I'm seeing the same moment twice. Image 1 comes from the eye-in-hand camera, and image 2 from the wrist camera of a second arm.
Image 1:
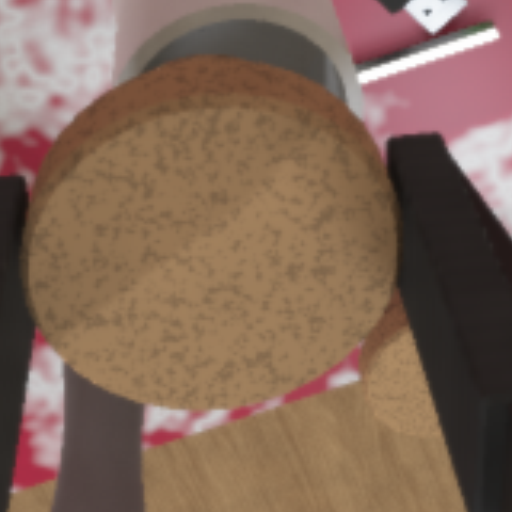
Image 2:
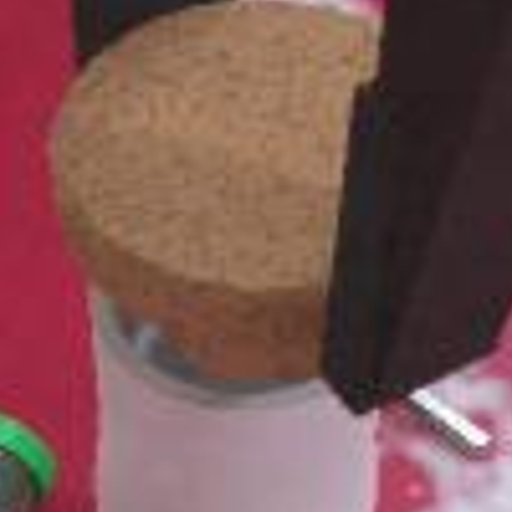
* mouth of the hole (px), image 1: [238, 117]
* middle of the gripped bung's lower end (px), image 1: [206, 138]
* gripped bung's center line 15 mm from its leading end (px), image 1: [212, 216]
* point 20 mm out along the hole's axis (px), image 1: [251, 220]
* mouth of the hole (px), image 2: [242, 288]
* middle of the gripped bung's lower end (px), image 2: [262, 290]
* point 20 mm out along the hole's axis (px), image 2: [247, 159]
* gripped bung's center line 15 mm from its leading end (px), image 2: [264, 193]
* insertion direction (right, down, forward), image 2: [-0.06, 0.57, 0.82]
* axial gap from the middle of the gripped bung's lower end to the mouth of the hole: 4 mm
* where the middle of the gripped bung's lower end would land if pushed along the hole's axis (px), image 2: [261, 316]
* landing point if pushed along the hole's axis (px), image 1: [205, 118]

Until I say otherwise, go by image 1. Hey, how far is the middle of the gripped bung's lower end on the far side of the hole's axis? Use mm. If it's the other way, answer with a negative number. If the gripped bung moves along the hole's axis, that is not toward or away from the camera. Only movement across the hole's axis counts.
0

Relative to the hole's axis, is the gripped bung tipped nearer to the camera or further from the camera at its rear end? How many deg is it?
1° nearer

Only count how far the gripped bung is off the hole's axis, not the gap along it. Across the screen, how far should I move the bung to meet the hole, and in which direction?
4 mm to the right

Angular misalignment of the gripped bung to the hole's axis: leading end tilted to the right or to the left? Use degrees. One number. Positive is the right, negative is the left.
0

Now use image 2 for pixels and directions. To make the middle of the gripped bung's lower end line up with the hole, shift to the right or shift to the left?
left

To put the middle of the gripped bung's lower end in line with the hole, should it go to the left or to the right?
left
